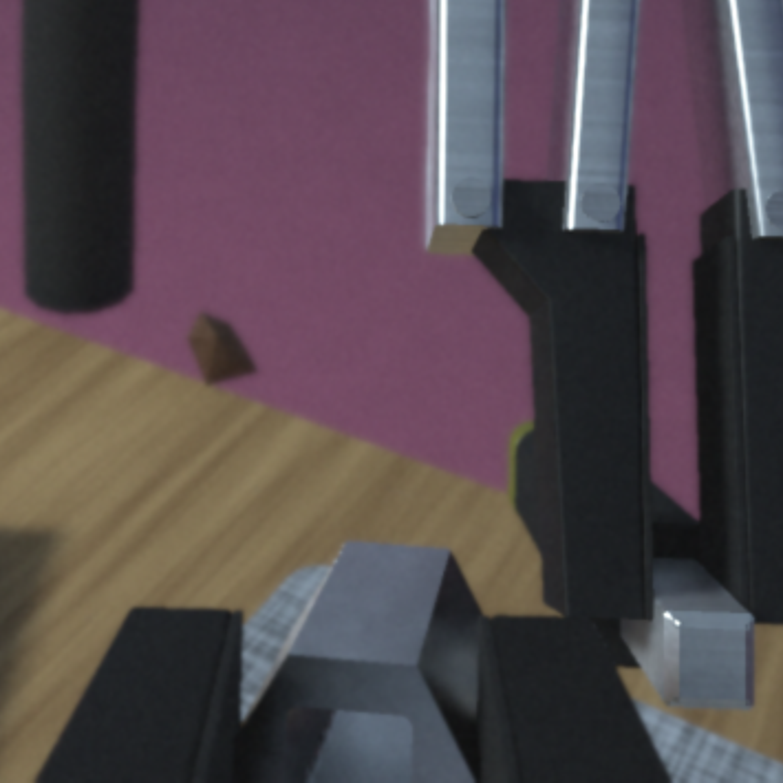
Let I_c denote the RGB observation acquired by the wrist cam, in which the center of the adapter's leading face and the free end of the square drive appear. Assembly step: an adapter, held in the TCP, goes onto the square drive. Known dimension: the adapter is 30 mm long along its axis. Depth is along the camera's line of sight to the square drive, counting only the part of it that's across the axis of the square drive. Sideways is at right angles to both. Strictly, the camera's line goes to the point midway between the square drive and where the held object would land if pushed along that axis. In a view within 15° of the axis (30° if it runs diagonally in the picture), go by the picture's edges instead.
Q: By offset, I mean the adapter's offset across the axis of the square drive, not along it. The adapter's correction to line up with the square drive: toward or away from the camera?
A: Away
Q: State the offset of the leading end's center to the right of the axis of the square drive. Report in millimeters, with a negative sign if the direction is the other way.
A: -27.5
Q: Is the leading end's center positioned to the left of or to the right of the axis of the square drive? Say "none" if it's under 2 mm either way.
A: Left
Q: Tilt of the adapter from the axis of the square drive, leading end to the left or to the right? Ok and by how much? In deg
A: Right, 10°
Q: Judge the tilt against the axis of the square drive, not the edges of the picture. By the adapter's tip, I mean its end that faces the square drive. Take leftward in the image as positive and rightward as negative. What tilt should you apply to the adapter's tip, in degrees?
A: 10°
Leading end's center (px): (395, 636)
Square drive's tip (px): (712, 663)
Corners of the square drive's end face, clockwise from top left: (674, 621), (749, 624), (749, 705), (673, 702)
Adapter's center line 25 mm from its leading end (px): (356, 748)
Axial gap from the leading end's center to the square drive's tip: 9.3 mm
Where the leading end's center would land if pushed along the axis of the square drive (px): (393, 612)
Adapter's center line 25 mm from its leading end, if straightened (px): (403, 720)
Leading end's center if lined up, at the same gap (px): (734, 690)
